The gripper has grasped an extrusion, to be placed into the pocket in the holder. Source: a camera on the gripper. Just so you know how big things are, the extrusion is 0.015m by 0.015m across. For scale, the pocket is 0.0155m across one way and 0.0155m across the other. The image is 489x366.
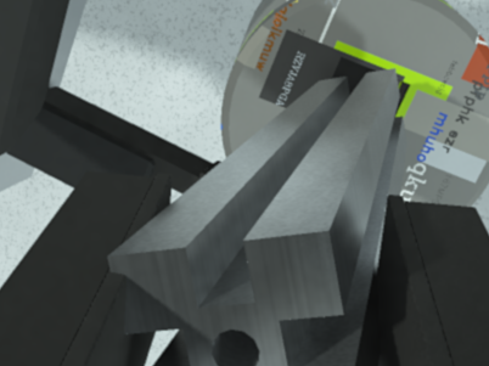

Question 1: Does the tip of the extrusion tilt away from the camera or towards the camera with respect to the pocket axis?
away

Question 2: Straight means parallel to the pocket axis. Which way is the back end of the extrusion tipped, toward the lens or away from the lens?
Toward the lens

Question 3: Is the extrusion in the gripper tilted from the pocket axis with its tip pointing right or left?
right

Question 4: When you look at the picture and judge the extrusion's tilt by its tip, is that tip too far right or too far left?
The tip is too far right.

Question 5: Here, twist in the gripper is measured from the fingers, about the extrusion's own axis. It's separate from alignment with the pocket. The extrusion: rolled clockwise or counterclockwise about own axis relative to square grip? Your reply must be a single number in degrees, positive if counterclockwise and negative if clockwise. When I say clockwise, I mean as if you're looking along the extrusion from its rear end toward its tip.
15

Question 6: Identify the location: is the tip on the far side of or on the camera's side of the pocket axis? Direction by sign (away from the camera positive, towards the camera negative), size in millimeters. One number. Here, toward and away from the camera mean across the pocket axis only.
-1.0

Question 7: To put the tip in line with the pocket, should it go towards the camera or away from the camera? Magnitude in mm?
1.0 mm away

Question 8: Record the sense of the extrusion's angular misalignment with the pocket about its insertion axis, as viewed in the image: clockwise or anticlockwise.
anticlockwise

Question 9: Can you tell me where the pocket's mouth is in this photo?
[360, 104]

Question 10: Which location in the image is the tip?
[362, 112]

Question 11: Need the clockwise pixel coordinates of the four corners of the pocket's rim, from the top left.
[341, 56], [410, 84], [379, 150], [311, 123]

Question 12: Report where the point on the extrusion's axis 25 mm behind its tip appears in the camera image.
[351, 133]

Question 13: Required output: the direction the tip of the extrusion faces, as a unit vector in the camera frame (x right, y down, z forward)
[0.22, -0.20, 0.95]

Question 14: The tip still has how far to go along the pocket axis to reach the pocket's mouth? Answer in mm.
9.1 mm

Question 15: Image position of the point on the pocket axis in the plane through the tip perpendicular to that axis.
[363, 116]

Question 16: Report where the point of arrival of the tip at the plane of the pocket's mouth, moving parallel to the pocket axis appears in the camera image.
[360, 99]

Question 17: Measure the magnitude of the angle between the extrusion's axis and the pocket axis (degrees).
11
